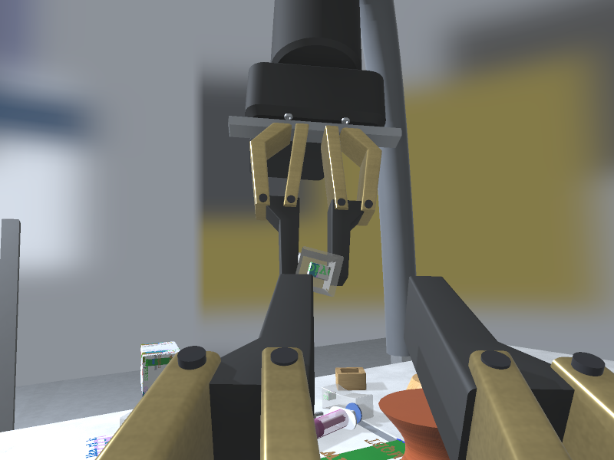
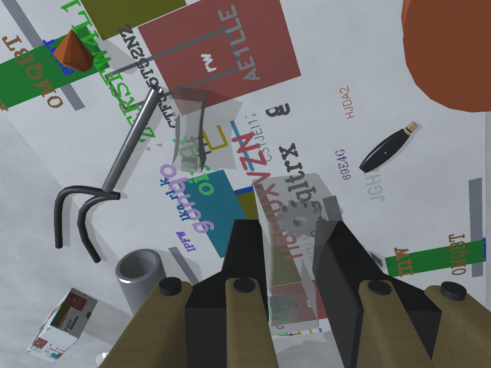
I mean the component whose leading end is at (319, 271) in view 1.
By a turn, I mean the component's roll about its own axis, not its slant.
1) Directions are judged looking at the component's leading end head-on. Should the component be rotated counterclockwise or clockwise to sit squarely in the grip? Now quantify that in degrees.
Counterclockwise, 12 degrees
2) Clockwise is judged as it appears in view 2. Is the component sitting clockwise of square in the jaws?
No
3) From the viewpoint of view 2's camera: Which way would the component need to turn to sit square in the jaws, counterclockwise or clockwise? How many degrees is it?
Clockwise, 12 degrees
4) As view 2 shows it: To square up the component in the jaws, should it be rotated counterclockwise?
No
